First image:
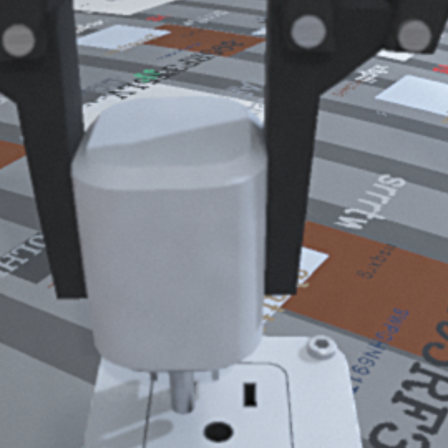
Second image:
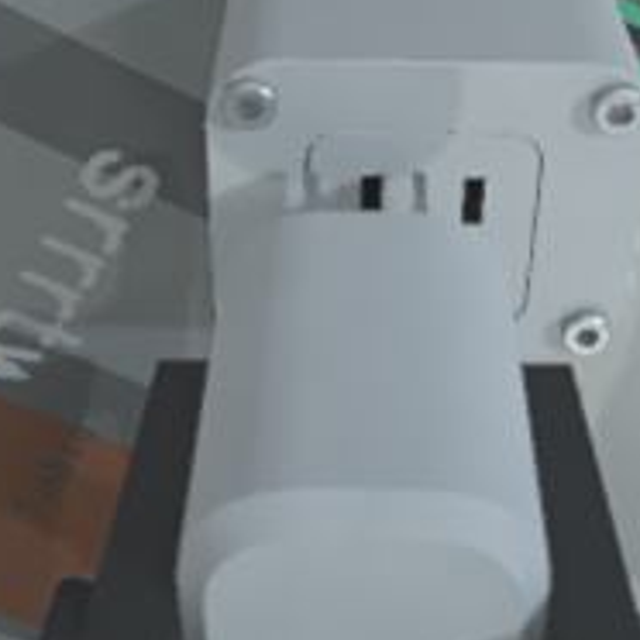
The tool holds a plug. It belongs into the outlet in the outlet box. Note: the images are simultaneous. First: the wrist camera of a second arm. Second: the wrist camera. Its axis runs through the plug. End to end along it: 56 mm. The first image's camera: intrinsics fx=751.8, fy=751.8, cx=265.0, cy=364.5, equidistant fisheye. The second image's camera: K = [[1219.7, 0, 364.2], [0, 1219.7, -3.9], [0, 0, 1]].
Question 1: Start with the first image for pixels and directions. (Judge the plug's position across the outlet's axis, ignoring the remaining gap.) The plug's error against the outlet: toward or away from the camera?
Away

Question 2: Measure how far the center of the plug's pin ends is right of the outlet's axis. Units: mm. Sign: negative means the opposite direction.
-7

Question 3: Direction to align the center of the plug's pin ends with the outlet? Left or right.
Right

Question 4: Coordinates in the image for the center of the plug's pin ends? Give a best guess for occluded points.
x=184, y=388

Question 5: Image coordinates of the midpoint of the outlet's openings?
x=218, y=411

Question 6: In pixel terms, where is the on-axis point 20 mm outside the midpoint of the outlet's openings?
x=218, y=332

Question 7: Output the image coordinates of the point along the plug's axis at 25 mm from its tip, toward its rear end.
x=178, y=285

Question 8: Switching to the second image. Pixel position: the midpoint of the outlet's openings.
x=420, y=233

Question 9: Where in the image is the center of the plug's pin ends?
x=365, y=224

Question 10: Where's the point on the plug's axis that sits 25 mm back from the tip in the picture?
x=364, y=377

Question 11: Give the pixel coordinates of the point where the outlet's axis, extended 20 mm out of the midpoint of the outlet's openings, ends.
x=428, y=350

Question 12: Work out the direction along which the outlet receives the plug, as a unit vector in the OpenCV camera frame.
[-0.01, -0.48, 0.88]

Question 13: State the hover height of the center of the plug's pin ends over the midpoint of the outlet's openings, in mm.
3

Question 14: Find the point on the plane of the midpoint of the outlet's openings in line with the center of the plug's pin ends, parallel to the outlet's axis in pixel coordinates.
x=365, y=209

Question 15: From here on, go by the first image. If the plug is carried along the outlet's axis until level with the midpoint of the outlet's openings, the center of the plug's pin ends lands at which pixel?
x=185, y=398

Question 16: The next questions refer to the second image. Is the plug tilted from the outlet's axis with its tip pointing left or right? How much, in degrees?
1° right
